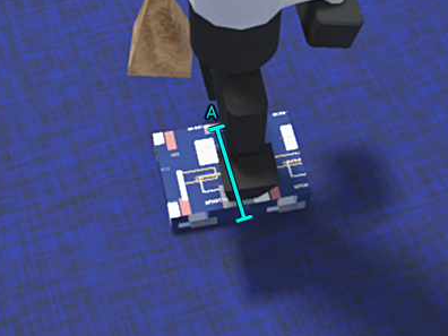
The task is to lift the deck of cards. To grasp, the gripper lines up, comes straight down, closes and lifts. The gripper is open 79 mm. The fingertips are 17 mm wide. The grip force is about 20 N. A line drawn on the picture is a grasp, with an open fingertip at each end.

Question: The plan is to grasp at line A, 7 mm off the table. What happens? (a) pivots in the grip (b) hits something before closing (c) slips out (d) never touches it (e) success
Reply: e
